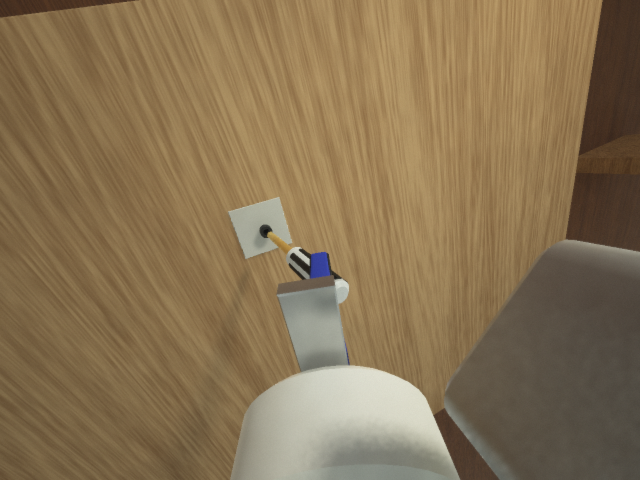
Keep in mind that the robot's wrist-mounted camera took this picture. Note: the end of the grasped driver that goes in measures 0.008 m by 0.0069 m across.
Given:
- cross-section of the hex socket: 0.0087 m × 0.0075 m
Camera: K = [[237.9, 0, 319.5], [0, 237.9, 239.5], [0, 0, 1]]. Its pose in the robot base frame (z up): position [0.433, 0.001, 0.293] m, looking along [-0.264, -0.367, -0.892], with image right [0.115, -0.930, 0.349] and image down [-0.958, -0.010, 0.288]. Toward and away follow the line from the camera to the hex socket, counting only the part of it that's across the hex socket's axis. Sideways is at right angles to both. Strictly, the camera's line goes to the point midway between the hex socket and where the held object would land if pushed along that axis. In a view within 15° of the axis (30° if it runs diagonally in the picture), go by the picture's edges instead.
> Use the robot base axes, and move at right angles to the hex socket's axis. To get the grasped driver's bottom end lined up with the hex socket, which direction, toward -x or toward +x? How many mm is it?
3.1 mm -x

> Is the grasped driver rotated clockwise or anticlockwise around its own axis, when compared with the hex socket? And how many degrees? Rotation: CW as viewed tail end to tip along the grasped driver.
Can't tell exactly from this view: somewhere between 23° clockwise and 14° anticlockwise. A closer look or another angle would help.

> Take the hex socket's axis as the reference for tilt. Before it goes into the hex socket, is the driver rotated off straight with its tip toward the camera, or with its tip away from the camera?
It's rotated with its tip toward the camera.

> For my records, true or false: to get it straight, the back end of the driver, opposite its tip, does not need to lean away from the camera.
True

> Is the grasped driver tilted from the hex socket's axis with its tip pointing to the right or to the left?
left

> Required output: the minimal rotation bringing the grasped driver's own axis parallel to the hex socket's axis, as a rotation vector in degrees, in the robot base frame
[-11, 2, 0]

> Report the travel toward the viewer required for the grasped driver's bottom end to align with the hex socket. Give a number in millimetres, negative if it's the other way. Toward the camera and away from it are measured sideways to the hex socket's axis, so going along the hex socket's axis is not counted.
-2.3

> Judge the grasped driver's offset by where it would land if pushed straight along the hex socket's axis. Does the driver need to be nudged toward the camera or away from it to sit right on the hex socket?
Away from it

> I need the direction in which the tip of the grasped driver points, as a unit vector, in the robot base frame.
[0.03, 0.19, -0.98]
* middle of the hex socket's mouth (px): (266, 232)
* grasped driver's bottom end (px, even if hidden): (270, 234)
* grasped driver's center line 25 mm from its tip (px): (278, 242)
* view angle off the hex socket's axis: 17°
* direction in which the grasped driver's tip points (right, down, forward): [-0.51, -0.31, 0.80]

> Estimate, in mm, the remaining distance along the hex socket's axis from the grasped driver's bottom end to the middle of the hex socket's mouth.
Hard to tell from this far: roughly 18 to 48 mm. A closer look would help.
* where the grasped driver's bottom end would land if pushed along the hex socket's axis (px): (267, 229)
